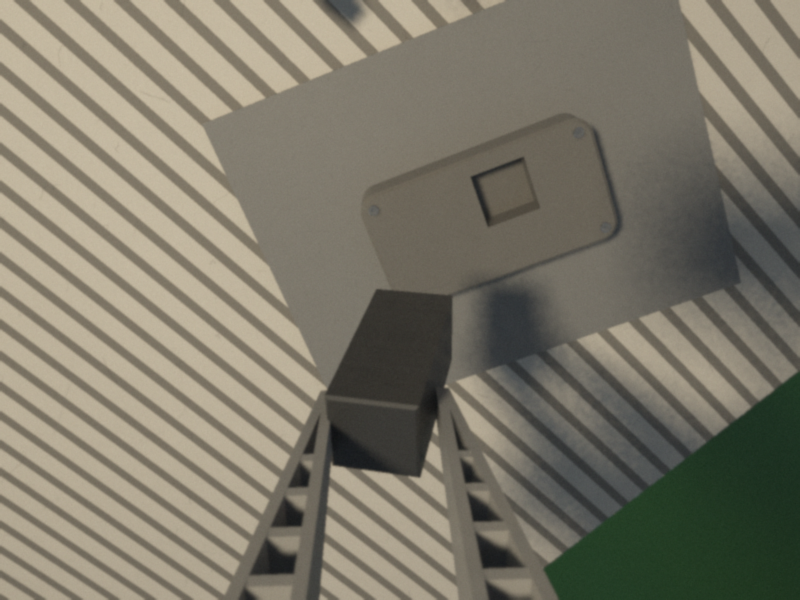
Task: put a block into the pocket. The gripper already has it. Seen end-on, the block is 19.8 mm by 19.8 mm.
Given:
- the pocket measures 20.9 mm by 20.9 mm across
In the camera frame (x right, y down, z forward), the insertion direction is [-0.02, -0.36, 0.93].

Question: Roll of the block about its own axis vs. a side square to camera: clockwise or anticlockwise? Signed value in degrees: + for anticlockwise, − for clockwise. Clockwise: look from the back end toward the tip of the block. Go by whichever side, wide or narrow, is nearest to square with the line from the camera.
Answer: 18
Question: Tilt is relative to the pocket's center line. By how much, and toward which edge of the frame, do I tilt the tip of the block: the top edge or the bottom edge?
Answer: 10° toward the bottom edge
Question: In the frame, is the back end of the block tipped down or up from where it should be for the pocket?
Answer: down
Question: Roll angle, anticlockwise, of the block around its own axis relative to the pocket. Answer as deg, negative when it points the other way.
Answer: -20
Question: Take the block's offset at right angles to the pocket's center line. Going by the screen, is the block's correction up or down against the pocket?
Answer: The correction is up on the screen.
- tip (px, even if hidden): (415, 323)
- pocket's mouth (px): (505, 192)
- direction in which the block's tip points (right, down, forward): [0.21, -0.51, 0.83]
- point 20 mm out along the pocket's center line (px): (514, 204)
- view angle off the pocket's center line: 15°
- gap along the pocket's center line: 90.5 mm
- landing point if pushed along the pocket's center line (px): (406, 231)
